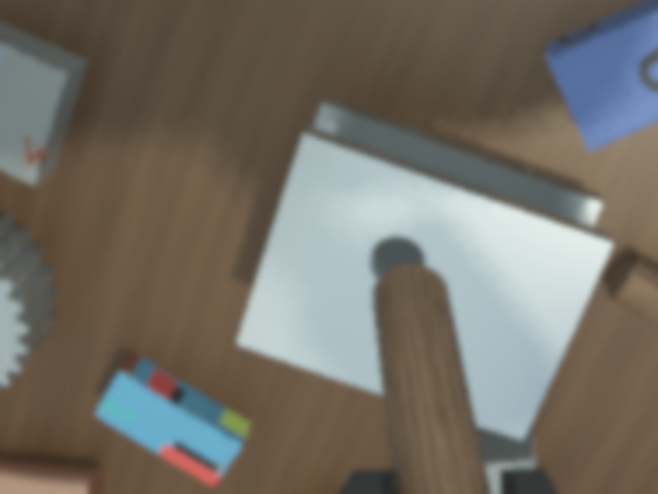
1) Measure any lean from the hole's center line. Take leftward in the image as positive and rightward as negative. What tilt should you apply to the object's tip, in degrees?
-12°
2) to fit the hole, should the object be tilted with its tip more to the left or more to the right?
right
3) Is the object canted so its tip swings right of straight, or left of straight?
Left
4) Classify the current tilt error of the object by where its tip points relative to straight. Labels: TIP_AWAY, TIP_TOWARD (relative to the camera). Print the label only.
TIP_TOWARD
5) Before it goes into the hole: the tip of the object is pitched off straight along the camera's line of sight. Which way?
Toward the lens
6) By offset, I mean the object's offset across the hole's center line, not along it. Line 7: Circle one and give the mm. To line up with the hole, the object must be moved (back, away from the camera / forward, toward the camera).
Back, away from the camera, 21 mm
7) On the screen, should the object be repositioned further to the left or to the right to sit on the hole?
It should be repositioned further to the left.
